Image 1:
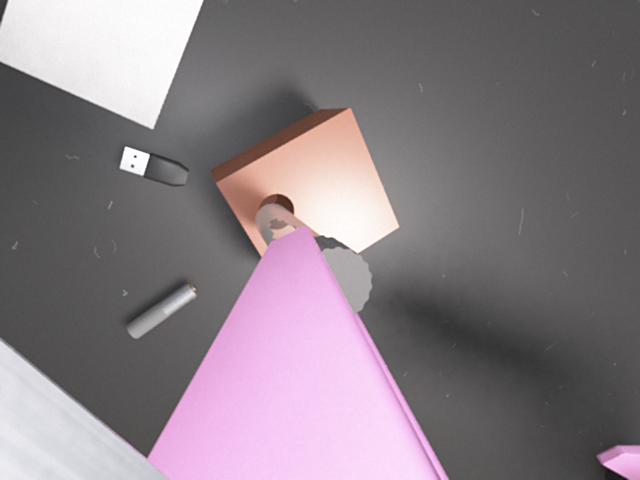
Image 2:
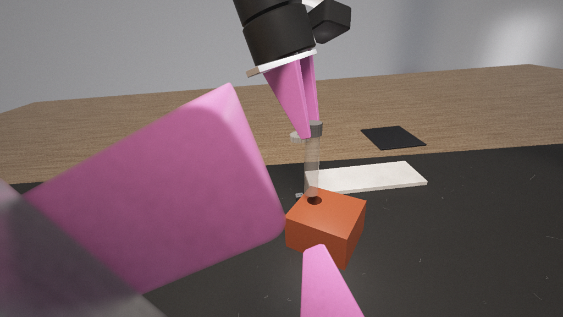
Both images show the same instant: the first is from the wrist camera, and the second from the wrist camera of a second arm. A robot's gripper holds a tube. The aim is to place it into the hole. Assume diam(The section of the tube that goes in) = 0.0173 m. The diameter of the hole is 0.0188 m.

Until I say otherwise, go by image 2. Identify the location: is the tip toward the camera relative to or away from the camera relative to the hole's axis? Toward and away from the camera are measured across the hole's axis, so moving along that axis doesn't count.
Away
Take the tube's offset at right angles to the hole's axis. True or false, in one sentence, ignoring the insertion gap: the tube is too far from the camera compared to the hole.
True, it is too far from the camera.
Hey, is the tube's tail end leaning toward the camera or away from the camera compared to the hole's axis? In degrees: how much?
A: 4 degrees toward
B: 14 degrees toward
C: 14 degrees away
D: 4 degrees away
D
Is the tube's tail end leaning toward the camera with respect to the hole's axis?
No
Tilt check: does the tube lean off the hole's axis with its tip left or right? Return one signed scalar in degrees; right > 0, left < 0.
-2
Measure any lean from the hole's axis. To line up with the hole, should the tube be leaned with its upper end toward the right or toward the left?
Its upper end should be leaned toward the left.
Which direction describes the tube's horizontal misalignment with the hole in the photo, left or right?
Left
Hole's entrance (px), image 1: (276, 211)
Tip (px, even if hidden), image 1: (272, 220)
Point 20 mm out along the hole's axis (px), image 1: (286, 221)
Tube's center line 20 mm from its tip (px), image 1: (280, 229)
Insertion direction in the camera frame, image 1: [-0.33, -0.30, 0.90]
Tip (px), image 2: (310, 193)
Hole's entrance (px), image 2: (314, 200)
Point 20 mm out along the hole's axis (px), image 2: (314, 187)
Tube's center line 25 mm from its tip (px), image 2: (311, 176)
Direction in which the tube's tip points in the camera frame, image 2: [0.03, 0.91, 0.42]
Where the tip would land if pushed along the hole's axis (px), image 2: (311, 199)
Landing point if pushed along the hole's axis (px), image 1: (268, 216)
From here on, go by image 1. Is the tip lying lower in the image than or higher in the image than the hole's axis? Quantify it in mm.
Lower, 2.2 mm
